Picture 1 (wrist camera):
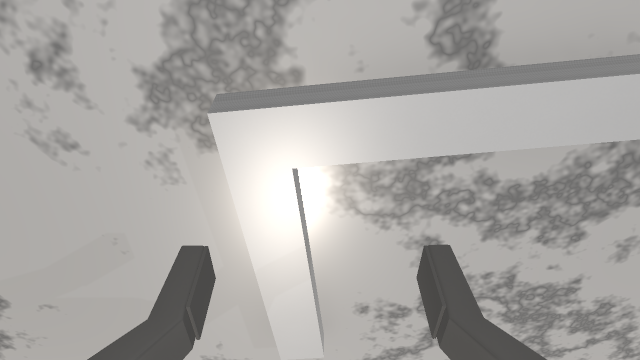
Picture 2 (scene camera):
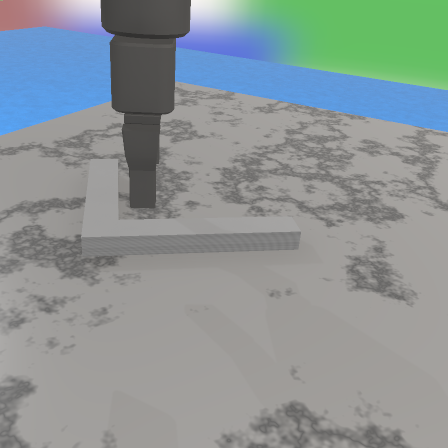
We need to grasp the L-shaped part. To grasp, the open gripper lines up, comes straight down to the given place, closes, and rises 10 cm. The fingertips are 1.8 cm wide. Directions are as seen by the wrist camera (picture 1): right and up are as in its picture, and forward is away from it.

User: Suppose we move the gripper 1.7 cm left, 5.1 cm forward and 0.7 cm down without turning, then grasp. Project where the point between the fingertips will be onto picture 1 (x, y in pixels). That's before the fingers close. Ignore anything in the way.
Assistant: (283, 253)

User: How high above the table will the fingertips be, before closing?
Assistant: 0.9 cm

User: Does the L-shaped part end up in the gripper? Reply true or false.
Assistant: true
